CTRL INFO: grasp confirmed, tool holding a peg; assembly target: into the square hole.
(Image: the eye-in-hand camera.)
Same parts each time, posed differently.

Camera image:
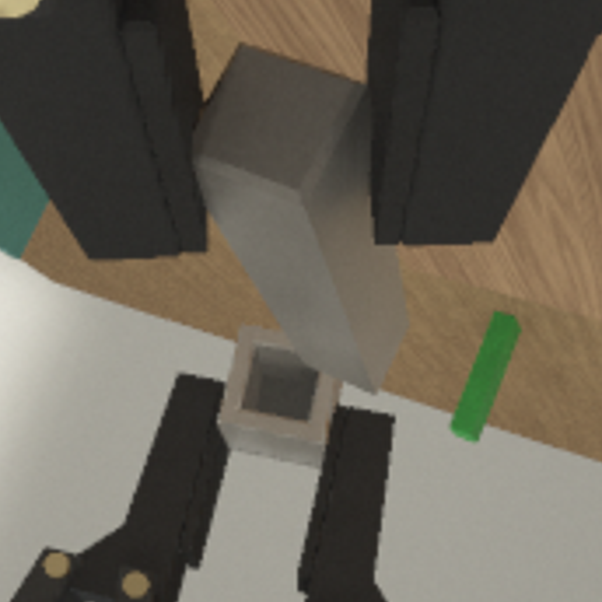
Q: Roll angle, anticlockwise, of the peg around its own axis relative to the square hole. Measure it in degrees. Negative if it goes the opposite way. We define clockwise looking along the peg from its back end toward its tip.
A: -14
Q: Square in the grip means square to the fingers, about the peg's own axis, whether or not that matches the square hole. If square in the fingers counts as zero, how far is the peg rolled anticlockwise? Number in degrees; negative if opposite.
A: -29
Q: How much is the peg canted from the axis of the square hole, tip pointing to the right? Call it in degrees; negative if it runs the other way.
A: +7
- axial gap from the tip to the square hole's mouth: 26.2 mm

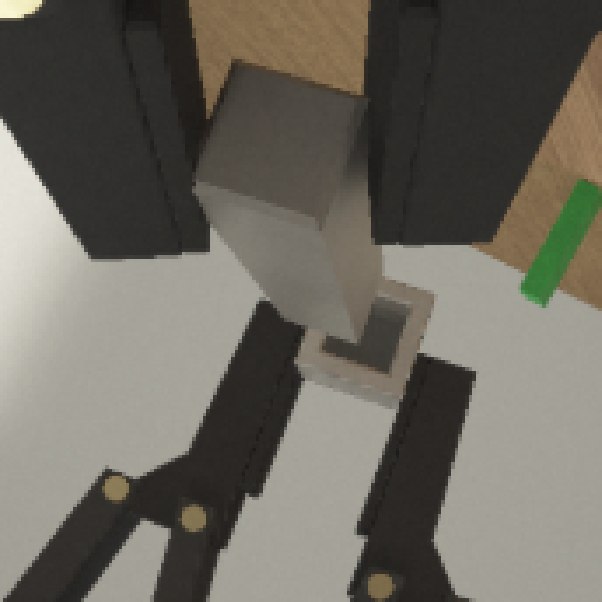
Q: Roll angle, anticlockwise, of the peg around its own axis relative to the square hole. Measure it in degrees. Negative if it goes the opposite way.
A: 0
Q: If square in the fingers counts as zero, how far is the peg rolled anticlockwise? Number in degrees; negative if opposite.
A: -22
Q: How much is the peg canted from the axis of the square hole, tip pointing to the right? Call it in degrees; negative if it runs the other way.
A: +1
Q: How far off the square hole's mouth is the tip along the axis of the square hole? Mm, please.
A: Unclear from nearly end-on: probably 15 to 33 mm. A side view would help.

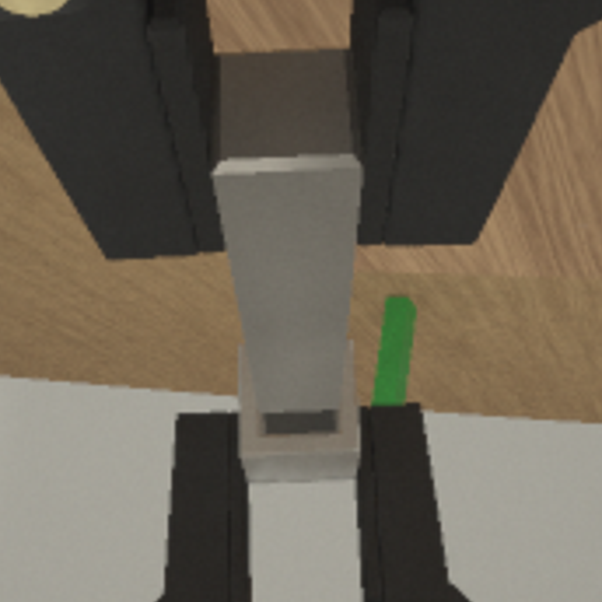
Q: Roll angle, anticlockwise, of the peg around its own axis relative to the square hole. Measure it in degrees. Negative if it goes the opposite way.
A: 0
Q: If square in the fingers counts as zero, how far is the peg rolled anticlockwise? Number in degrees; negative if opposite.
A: 0
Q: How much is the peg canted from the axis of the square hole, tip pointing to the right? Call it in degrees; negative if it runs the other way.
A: 0
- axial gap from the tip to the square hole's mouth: 10.7 mm

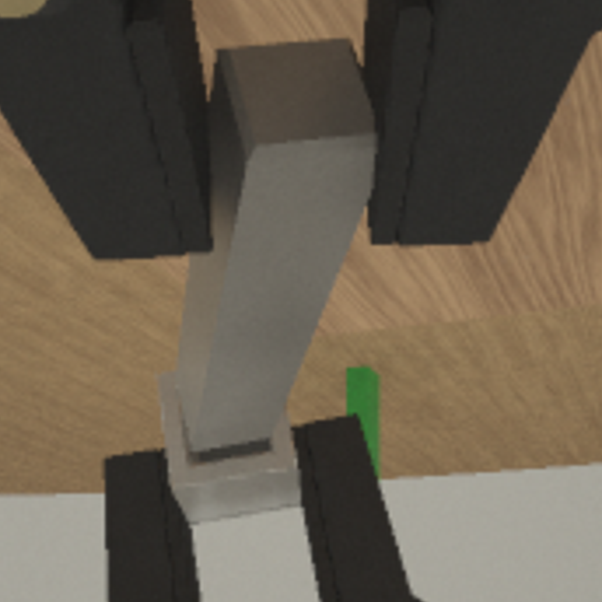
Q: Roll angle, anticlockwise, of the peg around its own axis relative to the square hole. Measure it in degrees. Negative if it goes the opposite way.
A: +4
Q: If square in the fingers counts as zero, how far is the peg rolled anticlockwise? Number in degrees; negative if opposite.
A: +12
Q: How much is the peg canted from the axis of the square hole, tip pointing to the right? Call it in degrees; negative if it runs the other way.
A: -10
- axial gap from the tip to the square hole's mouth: 4.1 mm

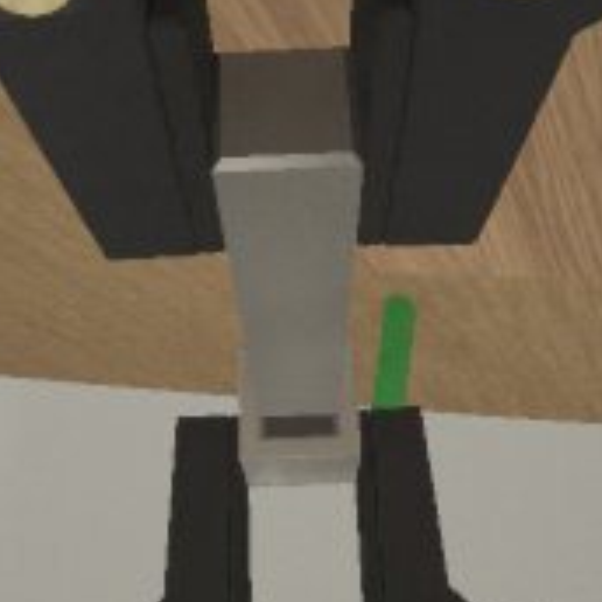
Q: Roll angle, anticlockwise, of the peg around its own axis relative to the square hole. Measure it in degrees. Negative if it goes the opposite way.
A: 0
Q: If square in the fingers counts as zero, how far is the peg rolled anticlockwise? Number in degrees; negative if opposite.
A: 0
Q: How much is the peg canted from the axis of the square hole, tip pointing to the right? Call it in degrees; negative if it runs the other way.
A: 0
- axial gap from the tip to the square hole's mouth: 11.0 mm

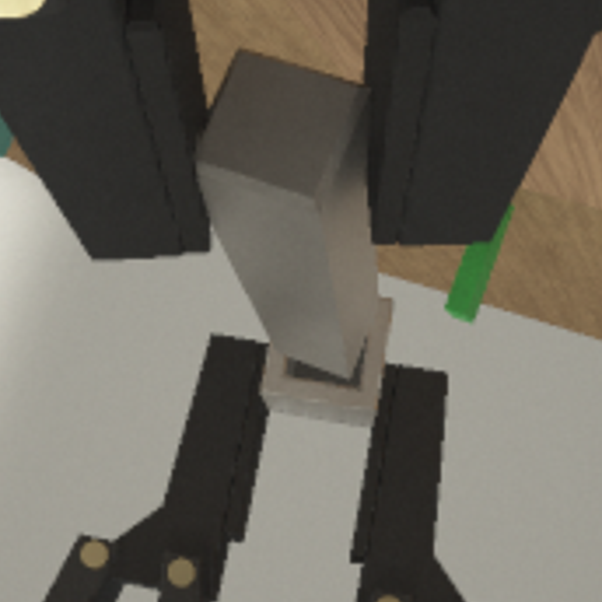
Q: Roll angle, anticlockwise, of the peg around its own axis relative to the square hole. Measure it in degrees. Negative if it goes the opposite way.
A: -12
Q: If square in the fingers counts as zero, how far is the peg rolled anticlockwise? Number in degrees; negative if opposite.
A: -24
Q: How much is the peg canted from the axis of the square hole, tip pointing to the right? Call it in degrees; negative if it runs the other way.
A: +3
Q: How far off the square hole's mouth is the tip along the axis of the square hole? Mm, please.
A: Unclear from nearly end-on: probably 8 to 25 mm. A side view would help.

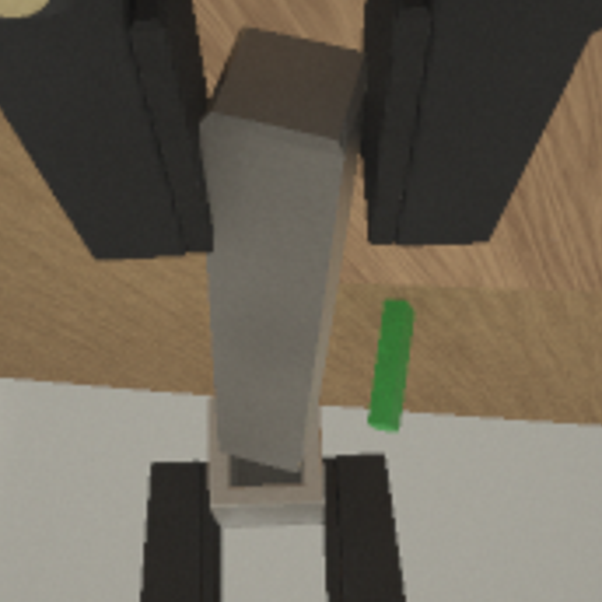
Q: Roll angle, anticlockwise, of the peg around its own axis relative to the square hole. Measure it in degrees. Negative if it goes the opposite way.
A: -17
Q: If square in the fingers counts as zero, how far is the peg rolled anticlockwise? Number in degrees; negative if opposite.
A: -17
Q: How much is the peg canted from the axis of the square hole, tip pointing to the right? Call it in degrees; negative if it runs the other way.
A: -4
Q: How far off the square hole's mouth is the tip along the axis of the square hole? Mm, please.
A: Unclear from nearly end-on: probably 18 to 35 mm. A side view would help.

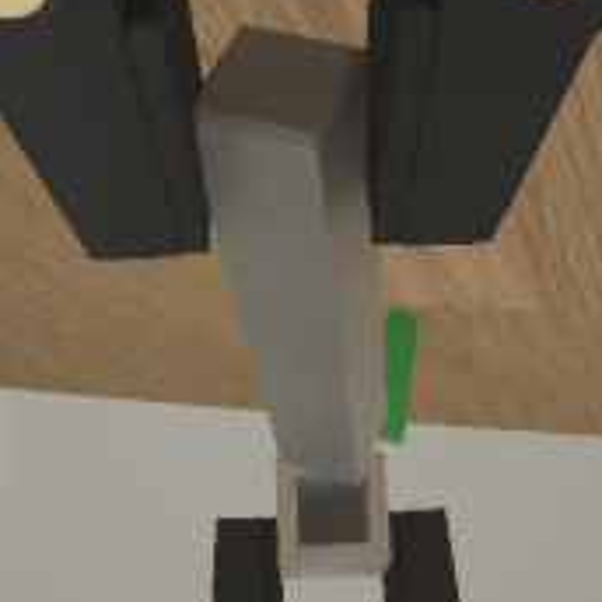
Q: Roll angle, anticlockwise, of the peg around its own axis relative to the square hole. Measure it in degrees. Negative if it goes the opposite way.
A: -24
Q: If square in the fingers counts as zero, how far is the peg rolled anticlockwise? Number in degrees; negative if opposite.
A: -24
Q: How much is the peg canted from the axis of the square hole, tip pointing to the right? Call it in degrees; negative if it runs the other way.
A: +5
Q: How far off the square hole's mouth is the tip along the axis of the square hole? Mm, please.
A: Unclear from nearly end-on: probably 24 to 42 mm. A side view would help.
